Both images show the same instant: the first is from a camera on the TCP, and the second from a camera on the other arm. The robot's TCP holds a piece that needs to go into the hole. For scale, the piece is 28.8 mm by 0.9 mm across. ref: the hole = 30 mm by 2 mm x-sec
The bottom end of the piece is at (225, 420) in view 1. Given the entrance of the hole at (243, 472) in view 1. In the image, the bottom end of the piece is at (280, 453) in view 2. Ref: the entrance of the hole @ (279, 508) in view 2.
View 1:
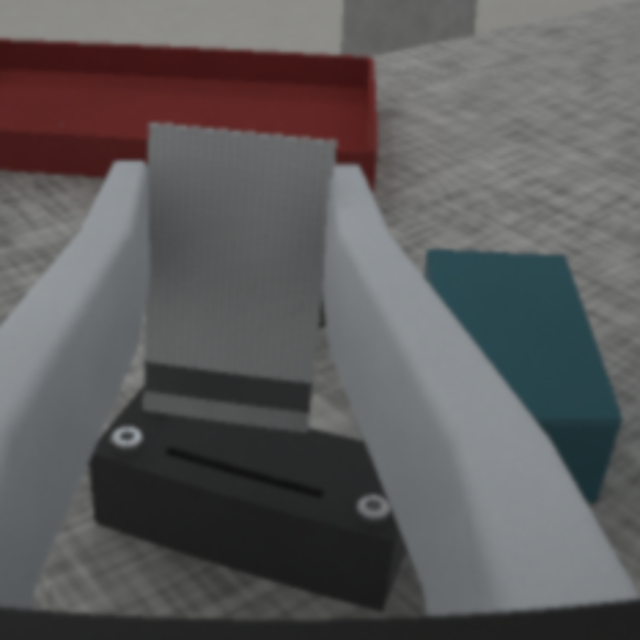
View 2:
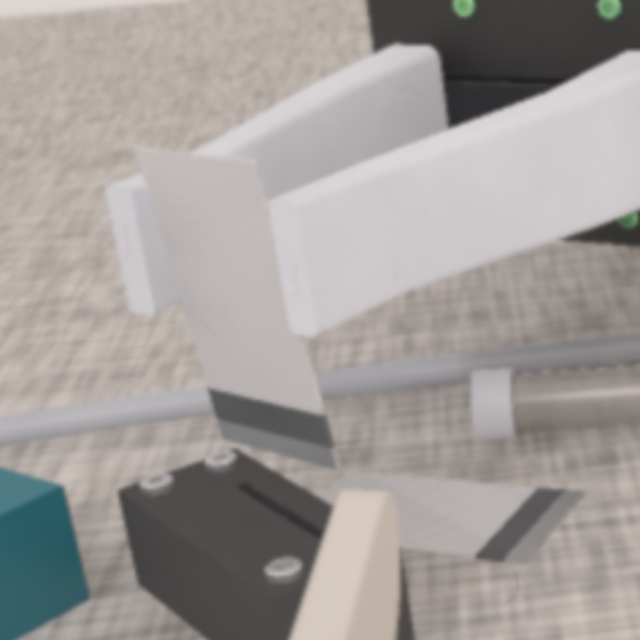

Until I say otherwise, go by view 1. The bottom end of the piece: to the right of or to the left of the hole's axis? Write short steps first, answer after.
Tip at (225, 420), hole at (243, 472)
Gap along the axis ≈ 11.3 mm
Pushed straight in, it lands at (224, 467)
Its miss has a component of 18.7 px to the left
Scale that way ≈ 5.59 px/mm
Offset = 18.7 / 5.59 = 3.3 mm
Answer: left
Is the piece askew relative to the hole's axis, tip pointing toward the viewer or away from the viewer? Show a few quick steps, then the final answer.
If it were straight, the piece would be seen about 50° from end-on
It's seen about 56° from end-on
Its top leans 56 - 50 = 6° away from the viewer, so its tip points toward the viewer
Answer: toward
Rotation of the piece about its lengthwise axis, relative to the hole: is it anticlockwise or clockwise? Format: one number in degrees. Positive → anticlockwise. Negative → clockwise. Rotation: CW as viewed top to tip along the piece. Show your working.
Across its tip, its midline runs from (146, 408) to (305, 430)
Matched to the hole, that would run from (152, 399) to (301, 440)
So it's rolled about 13° anticlockwise
Answer: +13
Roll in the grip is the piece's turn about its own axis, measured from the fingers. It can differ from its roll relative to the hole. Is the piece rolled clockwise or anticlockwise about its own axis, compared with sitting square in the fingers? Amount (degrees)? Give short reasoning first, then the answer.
Across its tip, its midline runs from (146, 408) to (305, 430)
Square in the fingers, that would run from (143, 415) to (305, 423)
So it's rolled about 9° clockwise
Answer: clockwise, 9°
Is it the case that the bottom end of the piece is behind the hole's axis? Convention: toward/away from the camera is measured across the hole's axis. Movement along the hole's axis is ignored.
yes
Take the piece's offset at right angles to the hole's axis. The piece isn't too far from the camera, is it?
Yes, it is.
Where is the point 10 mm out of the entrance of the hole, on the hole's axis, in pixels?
(244, 430)
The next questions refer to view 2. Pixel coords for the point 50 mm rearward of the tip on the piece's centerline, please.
(196, 168)
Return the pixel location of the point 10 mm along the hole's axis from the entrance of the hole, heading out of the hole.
(270, 455)
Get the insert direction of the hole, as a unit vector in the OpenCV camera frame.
[0.08, 0.92, 0.39]
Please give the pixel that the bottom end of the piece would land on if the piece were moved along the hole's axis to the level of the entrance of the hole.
(291, 514)
